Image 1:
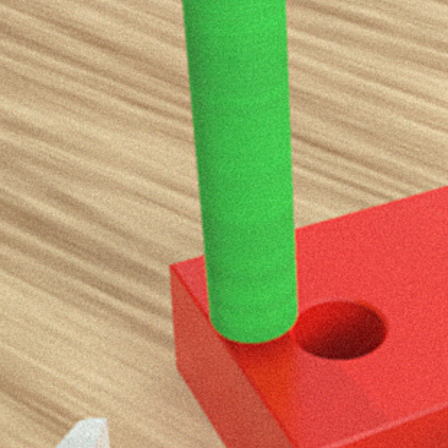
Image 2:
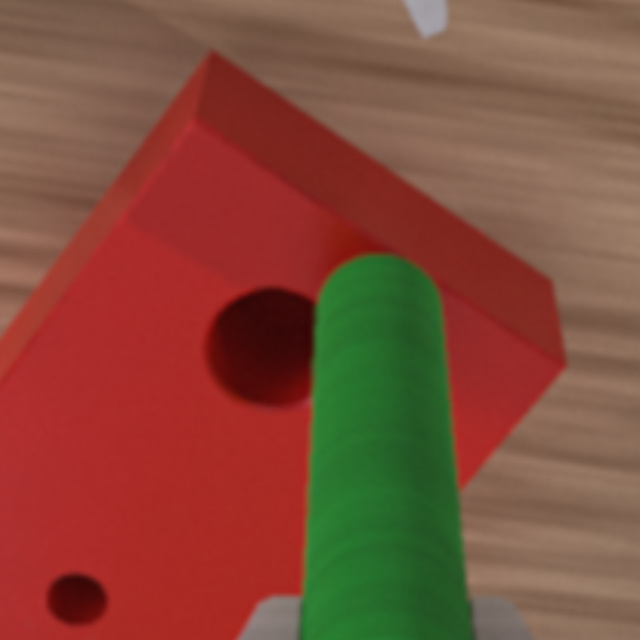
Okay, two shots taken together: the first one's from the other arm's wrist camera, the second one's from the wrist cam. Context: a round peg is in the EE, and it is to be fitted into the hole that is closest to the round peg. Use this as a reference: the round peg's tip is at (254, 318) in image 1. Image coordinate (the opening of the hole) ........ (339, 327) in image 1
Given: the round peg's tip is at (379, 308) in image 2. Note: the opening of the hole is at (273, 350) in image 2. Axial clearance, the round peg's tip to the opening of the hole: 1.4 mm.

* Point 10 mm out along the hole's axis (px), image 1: (340, 263)
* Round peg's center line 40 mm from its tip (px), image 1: (236, 31)
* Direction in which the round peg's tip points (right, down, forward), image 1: [0.00, 0.83, 0.56]
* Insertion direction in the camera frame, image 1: [-0.03, 0.84, 0.54]
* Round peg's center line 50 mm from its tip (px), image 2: (386, 619)
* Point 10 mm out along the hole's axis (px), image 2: (267, 404)
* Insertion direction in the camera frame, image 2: [0.00, -0.38, 0.92]
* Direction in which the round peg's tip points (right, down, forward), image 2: [-0.01, -0.35, 0.94]
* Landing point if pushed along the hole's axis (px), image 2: (379, 301)
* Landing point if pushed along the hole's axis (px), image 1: (254, 327)
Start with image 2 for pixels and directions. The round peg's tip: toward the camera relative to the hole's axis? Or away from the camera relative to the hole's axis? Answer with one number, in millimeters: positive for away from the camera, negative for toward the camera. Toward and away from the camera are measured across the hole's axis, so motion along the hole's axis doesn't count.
-5
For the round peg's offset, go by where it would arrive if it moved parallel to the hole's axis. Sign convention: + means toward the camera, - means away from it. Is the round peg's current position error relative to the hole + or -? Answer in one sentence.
The error is +.
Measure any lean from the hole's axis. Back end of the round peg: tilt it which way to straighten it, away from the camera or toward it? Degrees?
Away from the camera, 2°
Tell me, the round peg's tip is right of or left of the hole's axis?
Right
